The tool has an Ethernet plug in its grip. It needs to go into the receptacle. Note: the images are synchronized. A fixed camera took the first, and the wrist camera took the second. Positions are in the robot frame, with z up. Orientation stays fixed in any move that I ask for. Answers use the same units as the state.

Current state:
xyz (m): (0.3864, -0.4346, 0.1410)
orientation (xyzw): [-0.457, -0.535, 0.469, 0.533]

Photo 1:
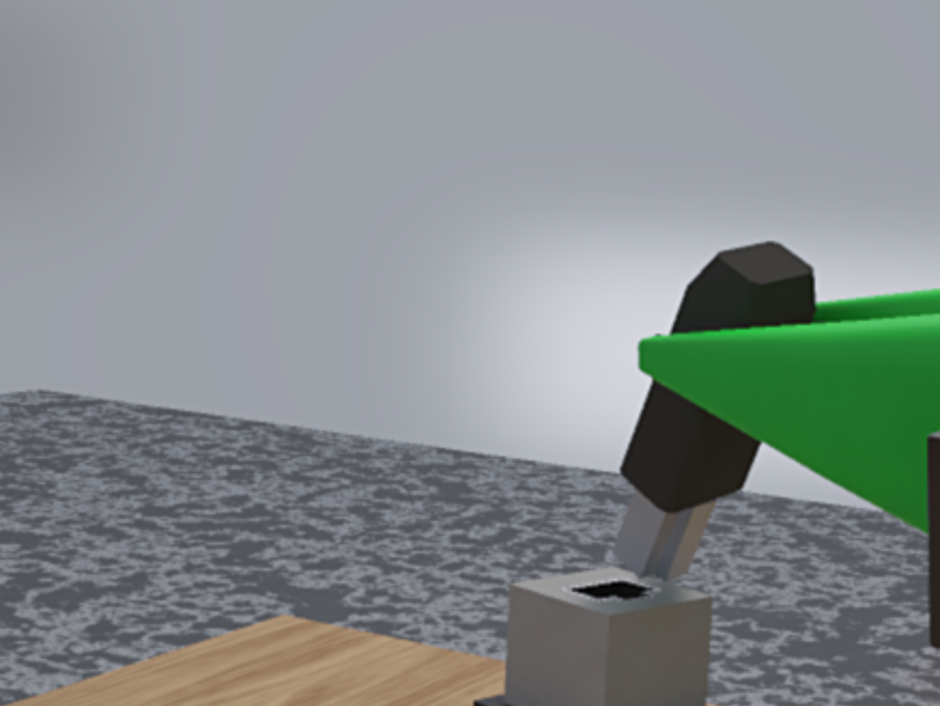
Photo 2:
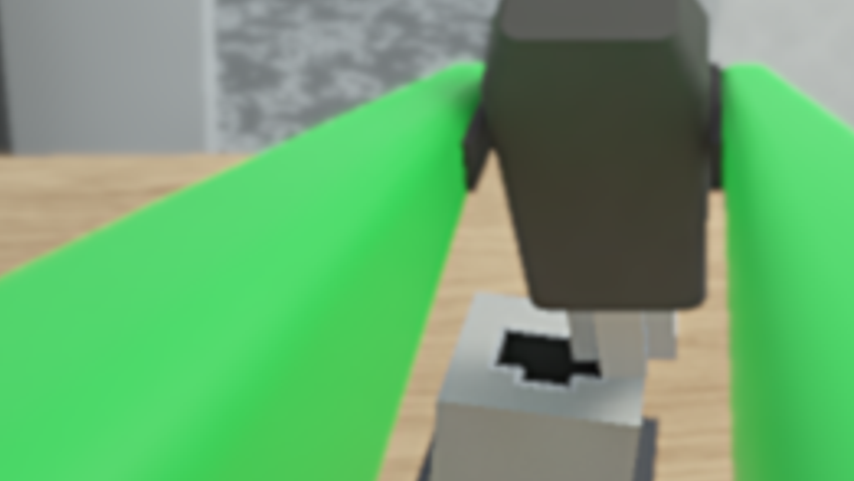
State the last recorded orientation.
[-0.457, -0.535, 0.469, 0.533]

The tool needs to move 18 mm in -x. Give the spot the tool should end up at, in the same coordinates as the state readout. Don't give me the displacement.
(0.3684, -0.4346, 0.1410)
